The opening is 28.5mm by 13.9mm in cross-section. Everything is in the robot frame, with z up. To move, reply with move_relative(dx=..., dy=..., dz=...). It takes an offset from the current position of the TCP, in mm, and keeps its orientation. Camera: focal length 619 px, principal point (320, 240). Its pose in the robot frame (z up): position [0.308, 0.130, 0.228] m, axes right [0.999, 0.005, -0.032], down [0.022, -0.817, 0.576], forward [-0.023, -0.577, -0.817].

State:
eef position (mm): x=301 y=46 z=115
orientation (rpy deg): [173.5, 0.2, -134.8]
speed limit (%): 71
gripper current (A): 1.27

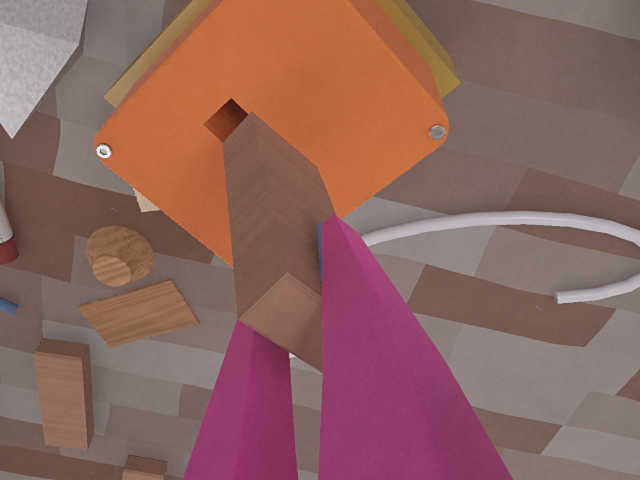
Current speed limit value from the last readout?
71%
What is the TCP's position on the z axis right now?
115
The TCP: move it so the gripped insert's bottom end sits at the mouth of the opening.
move_relative(dx=-9, dy=-3, dz=-14)
